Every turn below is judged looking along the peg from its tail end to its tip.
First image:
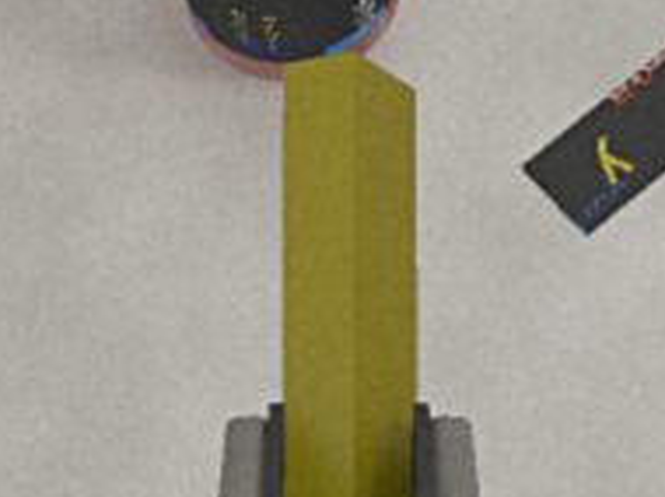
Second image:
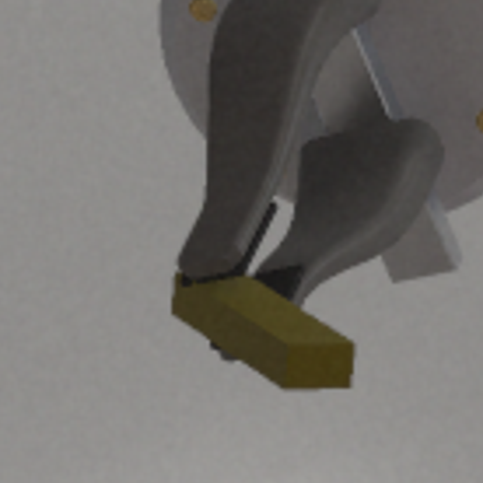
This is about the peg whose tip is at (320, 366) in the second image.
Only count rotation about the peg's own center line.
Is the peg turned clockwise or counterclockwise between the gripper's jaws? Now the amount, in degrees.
counterclockwise, 30°
